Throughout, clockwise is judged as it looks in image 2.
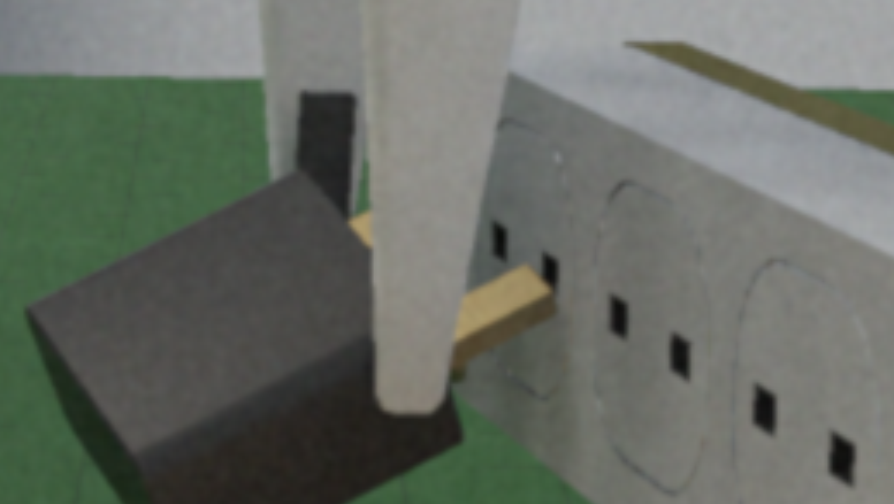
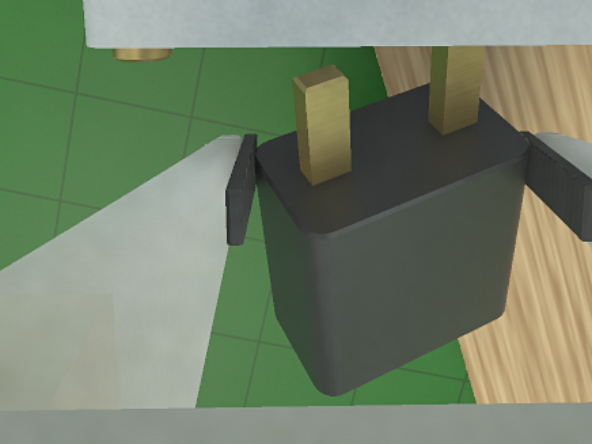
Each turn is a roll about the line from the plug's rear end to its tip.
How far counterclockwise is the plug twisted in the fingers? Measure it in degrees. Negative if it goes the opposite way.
+26
